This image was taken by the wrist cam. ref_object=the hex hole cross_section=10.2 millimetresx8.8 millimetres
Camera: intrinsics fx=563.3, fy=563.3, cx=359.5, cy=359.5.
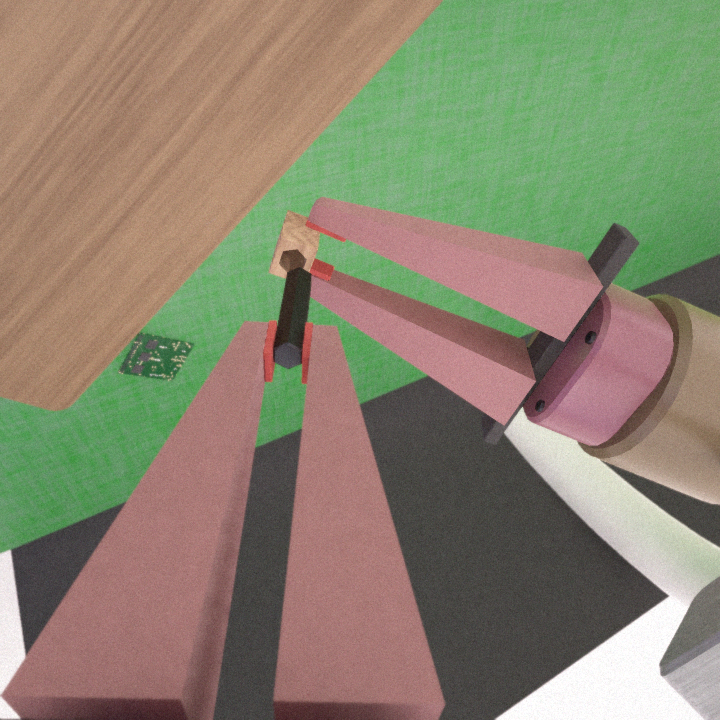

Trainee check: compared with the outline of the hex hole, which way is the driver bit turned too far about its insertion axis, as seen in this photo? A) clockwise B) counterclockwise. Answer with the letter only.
B
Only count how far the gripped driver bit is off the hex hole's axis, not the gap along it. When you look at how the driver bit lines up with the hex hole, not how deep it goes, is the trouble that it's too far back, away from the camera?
Yes
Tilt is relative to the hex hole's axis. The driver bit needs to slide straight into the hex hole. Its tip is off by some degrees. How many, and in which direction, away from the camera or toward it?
3 degrees, toward the camera.
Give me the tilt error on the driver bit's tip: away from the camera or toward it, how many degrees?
Toward the camera, 3°
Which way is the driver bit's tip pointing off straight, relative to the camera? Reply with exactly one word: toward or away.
toward
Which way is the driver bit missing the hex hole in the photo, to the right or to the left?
It's missing it to the right.
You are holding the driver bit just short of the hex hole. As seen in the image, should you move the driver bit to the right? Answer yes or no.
No
